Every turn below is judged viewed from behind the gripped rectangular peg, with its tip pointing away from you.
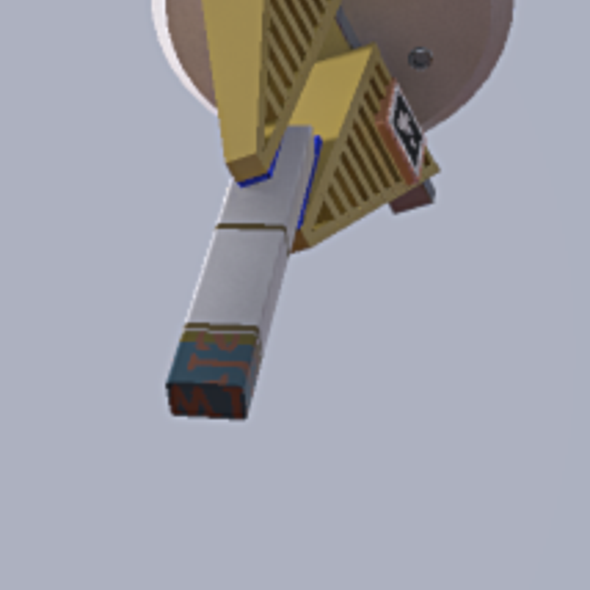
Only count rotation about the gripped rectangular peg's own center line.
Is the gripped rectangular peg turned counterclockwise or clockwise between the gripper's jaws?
counterclockwise
